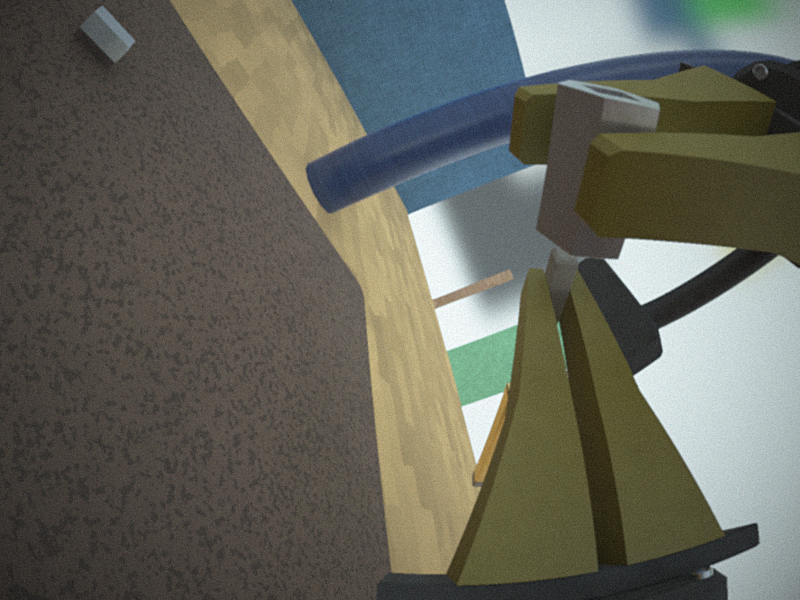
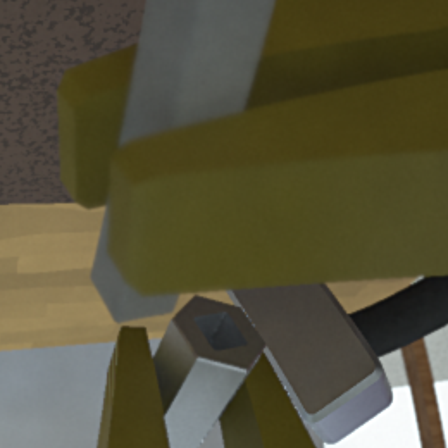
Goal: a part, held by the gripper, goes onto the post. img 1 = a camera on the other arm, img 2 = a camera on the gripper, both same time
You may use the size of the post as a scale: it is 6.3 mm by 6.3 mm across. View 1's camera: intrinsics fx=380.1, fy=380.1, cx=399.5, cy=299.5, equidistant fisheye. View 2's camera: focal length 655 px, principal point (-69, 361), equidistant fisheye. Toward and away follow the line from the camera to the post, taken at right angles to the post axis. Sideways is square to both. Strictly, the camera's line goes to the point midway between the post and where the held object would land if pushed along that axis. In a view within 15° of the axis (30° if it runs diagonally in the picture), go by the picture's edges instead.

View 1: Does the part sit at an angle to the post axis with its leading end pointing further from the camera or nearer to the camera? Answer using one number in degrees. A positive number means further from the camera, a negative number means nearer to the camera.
-4

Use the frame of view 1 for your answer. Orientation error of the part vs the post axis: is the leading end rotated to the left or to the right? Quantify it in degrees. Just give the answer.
right, 1°

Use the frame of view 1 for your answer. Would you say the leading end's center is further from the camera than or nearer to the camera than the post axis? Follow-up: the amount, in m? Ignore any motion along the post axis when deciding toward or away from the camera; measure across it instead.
nearer, 0.030 m

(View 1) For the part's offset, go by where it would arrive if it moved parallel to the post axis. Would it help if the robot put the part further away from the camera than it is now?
Yes

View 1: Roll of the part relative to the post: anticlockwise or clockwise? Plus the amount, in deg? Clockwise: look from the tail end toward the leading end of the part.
clockwise, 1°
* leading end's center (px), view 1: (581, 234)
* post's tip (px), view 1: (565, 253)
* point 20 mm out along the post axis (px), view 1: (584, 185)
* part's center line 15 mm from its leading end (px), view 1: (601, 146)
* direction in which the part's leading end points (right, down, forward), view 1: [0.02, 0.76, 0.65]
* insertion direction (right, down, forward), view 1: [0.03, 0.71, 0.70]
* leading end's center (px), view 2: (220, 330)
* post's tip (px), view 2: (129, 299)
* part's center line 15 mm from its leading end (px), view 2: (186, 392)
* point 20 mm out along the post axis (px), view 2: (91, 416)
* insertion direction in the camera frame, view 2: [-0.01, -0.62, -0.79]
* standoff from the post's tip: 0.025 m
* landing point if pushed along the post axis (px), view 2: (279, 200)
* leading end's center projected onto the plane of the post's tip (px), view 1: (547, 335)

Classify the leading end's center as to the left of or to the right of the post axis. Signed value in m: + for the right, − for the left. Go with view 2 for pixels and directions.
0.011

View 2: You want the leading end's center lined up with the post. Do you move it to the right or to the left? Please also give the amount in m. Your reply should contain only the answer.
left, 0.011 m
